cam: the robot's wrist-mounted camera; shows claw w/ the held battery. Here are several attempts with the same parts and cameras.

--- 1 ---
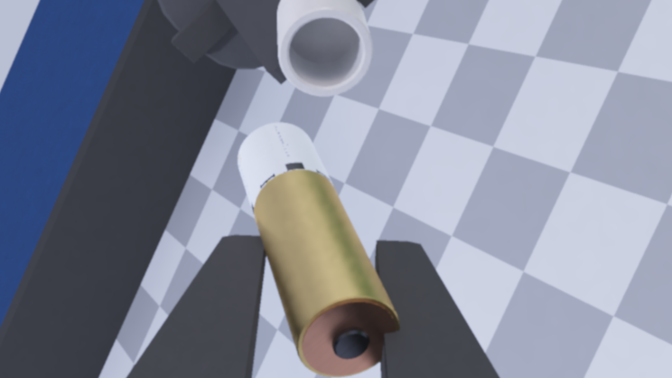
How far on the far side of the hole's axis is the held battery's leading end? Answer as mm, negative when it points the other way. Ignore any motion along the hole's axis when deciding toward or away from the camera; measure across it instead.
7.0

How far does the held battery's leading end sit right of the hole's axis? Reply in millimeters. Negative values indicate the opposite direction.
-11.8

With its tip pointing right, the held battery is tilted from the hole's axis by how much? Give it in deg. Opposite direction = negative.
-11
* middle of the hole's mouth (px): (325,53)
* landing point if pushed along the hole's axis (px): (274,89)

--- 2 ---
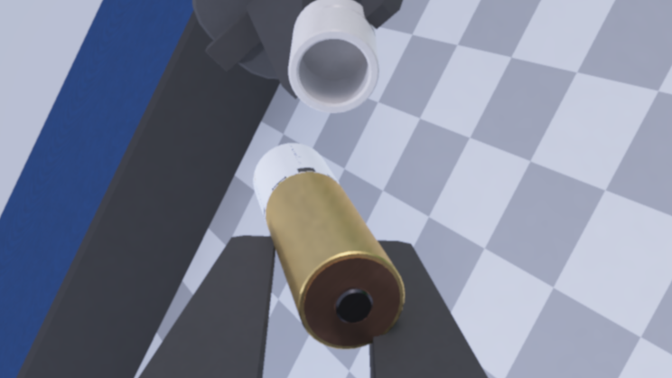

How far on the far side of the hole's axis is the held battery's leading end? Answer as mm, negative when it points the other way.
6.7

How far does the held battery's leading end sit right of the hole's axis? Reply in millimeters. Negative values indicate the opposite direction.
-7.5

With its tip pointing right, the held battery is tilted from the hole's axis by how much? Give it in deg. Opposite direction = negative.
-12
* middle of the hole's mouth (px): (333,72)
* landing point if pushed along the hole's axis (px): (298,98)

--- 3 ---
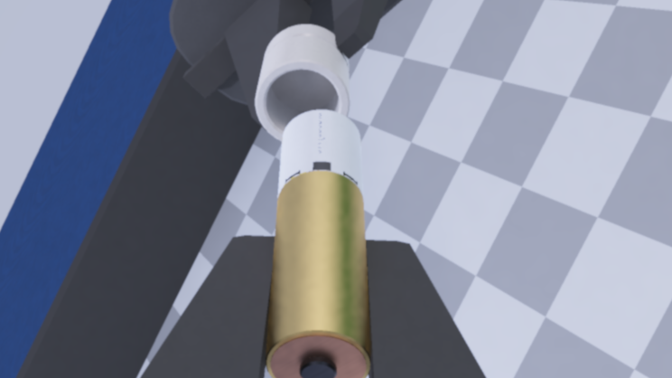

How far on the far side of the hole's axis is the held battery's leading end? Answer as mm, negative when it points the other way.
-4.4

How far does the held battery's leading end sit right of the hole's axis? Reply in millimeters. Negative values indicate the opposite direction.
4.2

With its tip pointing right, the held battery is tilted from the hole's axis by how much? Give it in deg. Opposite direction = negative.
-1
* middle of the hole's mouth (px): (302,104)
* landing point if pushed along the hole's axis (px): (323,86)

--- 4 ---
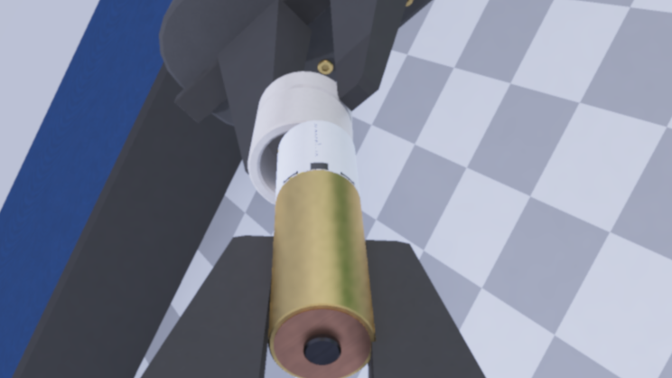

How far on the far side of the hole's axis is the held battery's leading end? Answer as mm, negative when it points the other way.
-4.6

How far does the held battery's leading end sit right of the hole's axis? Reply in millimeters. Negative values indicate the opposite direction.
2.8

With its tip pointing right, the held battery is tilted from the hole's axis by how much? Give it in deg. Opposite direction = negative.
-2
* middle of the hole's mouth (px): (300,168)
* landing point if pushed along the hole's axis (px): (316,148)

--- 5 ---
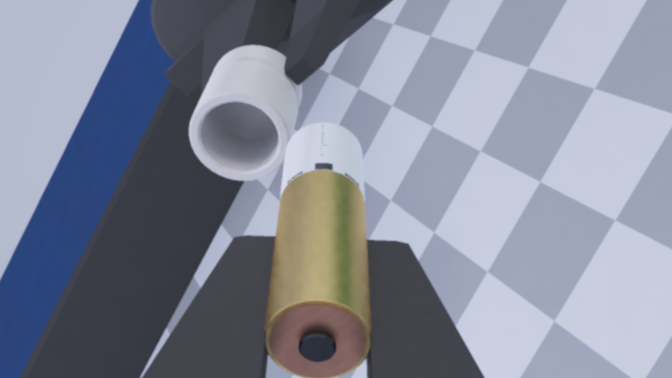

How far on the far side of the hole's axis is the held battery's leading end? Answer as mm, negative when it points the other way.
-5.5

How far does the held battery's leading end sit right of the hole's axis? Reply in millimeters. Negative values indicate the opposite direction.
16.5

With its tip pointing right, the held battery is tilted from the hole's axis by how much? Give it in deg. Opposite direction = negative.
-3
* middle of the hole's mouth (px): (238,138)
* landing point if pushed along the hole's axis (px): (327,136)

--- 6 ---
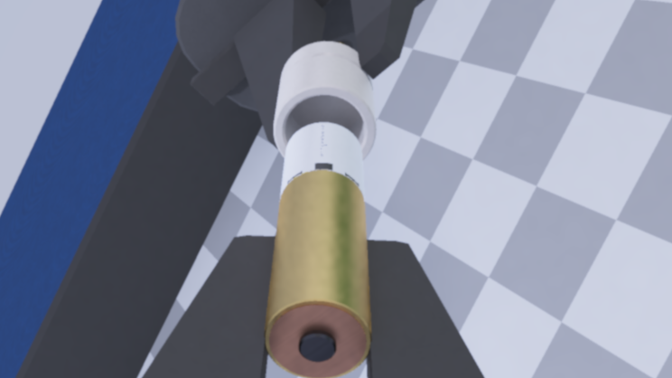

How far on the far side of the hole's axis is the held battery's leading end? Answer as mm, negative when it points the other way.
0.0

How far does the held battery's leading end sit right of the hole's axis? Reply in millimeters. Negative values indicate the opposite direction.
0.0

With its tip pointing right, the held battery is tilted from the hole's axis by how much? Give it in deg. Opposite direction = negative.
0
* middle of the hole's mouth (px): (324,132)
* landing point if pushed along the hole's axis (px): (324,132)

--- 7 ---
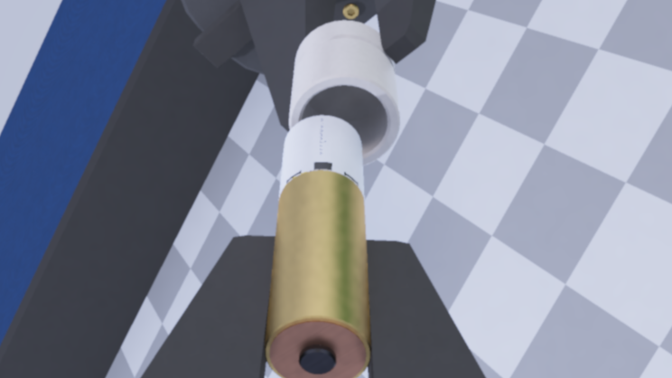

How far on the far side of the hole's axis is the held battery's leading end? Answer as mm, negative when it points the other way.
4.5

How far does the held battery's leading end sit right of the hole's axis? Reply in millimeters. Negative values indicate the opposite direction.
-3.8

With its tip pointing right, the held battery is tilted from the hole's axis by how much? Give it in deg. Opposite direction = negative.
0
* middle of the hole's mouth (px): (344,124)
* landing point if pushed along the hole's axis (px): (323,144)

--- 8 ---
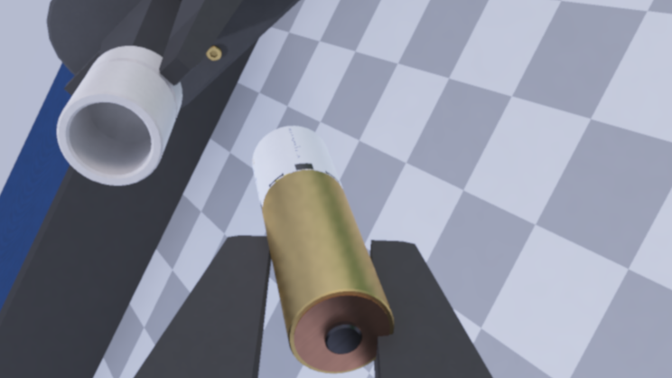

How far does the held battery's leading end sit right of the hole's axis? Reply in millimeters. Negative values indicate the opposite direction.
33.2

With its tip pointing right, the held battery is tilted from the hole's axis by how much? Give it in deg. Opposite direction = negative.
-9
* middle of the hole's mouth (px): (109,140)
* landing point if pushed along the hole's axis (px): (290,155)
